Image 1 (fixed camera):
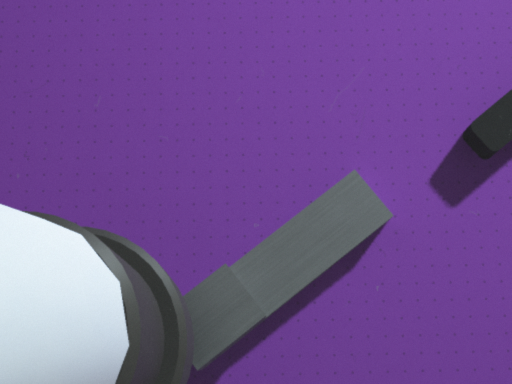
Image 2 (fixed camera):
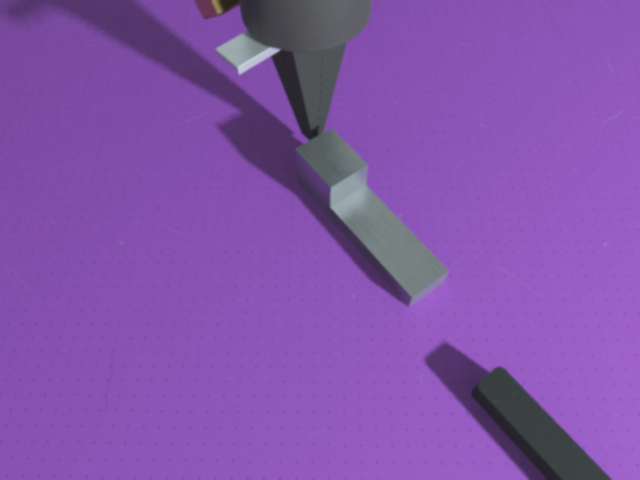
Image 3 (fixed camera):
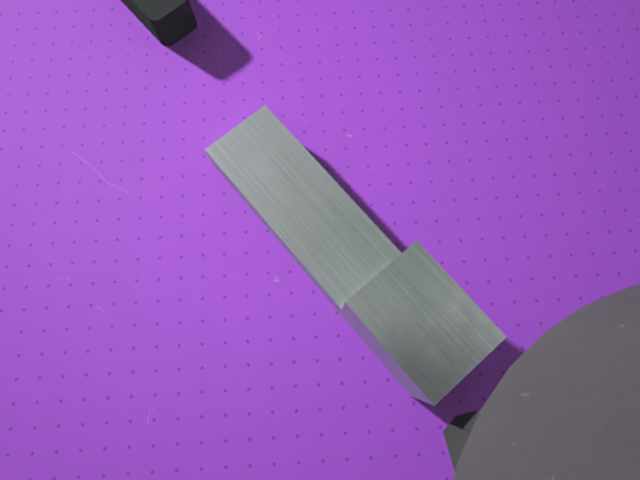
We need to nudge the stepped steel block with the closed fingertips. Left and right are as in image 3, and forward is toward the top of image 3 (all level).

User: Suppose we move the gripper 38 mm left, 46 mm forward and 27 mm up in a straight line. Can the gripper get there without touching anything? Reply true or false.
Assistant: false
